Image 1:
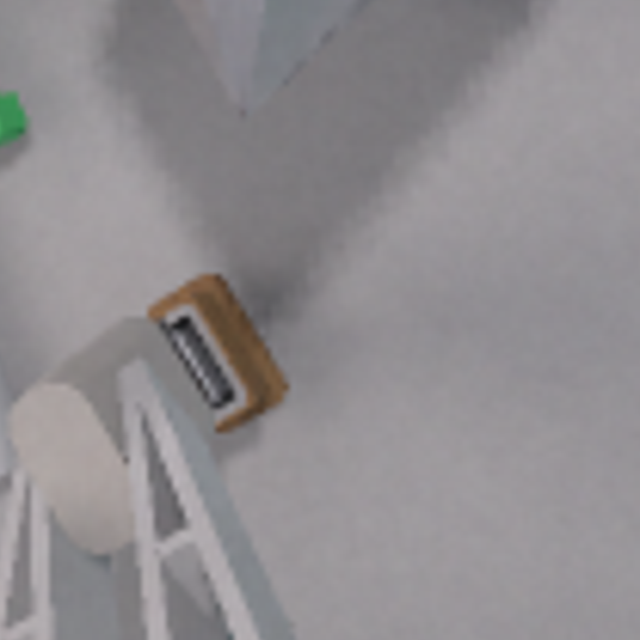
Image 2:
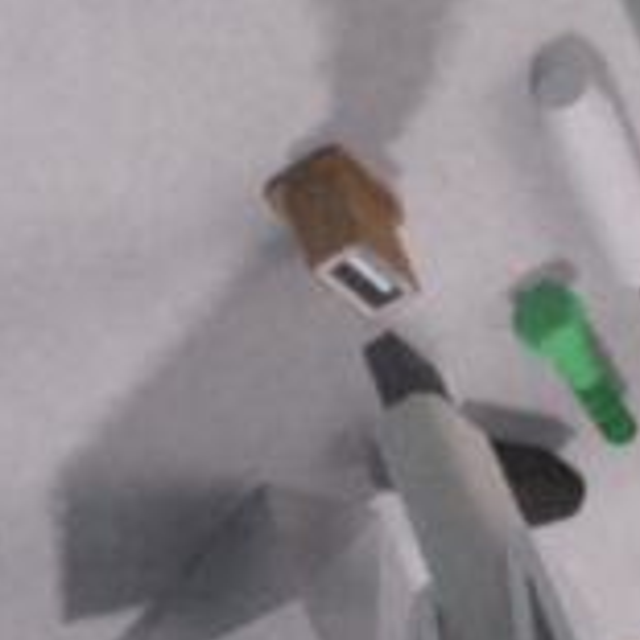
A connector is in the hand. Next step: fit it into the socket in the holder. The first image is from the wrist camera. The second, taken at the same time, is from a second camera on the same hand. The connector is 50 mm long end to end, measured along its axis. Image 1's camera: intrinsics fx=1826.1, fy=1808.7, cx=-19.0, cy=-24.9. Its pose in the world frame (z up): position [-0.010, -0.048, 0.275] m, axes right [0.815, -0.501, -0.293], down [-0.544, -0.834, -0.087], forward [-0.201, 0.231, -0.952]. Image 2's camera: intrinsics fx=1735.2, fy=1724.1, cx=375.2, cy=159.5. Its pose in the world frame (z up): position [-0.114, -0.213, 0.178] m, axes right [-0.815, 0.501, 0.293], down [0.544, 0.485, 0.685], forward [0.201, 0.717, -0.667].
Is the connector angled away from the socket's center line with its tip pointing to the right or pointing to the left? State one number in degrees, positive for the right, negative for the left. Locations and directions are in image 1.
-1

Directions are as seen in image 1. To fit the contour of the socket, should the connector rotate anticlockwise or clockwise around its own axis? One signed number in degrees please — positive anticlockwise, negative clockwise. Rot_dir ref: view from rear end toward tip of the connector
0

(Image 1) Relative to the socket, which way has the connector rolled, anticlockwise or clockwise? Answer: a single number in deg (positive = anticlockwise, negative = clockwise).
0

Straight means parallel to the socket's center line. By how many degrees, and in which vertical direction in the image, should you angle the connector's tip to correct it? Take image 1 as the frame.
4° down

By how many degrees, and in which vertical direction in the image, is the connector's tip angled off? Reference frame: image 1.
4° up
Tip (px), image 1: (174, 368)
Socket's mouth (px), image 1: (197, 364)
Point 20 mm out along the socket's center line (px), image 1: (166, 384)
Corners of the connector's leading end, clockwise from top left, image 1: (132, 335), (163, 316), (216, 403), (185, 421)
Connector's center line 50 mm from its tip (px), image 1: (77, 467)
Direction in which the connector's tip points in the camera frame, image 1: [0.28, 0.02, 0.96]
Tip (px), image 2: (400, 359)
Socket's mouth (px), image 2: (366, 281)
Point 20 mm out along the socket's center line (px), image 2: (415, 405)
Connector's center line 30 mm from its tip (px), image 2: (481, 556)
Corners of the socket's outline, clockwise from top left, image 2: (326, 270), (357, 250), (405, 292), (375, 312)
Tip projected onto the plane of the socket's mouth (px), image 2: (371, 285)
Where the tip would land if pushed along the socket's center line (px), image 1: (193, 357)

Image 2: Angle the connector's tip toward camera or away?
toward

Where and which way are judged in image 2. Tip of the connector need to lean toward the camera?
Yes
